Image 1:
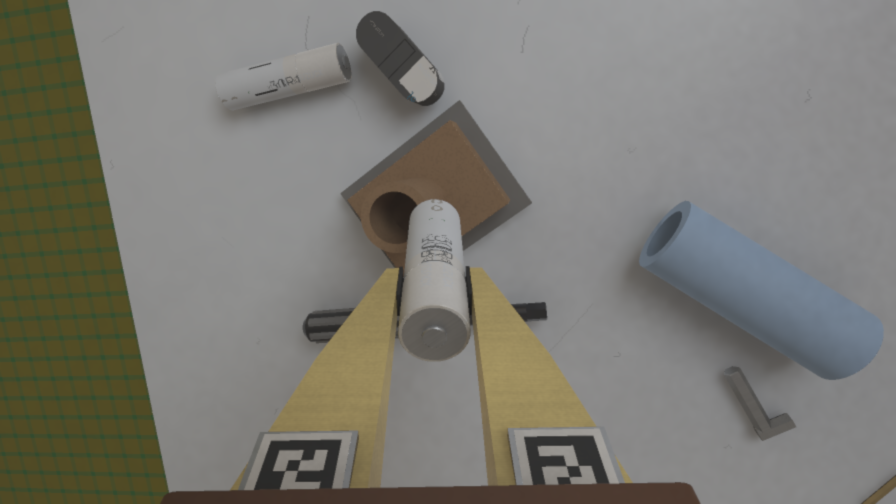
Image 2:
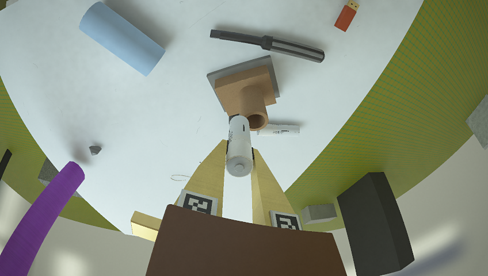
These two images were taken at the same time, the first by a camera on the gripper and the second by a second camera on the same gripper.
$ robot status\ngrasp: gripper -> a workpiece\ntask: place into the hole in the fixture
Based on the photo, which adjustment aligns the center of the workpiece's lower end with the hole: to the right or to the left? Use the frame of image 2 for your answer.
right
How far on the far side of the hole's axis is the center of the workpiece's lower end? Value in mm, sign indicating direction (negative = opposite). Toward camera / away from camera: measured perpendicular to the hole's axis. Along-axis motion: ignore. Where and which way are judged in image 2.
-7.6
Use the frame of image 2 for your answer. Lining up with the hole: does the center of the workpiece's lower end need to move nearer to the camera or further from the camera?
further
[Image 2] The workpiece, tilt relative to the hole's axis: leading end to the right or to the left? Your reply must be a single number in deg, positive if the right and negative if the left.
+1
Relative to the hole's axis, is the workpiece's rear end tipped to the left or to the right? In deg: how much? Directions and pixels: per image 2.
1 degree left
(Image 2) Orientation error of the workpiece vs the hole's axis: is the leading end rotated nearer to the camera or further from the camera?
further
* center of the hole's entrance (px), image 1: [395, 218]
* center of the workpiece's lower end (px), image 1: [434, 222]
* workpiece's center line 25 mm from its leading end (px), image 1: [434, 256]
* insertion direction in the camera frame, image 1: [0.16, -0.19, 0.97]
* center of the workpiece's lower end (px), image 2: [239, 124]
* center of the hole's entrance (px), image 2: [255, 121]
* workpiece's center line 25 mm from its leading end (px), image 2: [239, 137]
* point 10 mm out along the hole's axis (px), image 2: [256, 129]
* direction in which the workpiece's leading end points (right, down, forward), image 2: [-0.02, -0.49, 0.87]
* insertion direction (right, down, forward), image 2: [-0.08, -0.76, 0.64]
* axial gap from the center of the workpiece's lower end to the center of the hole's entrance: 7.8 mm
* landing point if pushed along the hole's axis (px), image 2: [238, 118]
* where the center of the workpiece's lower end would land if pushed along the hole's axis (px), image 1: [438, 219]
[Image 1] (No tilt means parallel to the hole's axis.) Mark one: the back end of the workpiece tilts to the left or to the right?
right
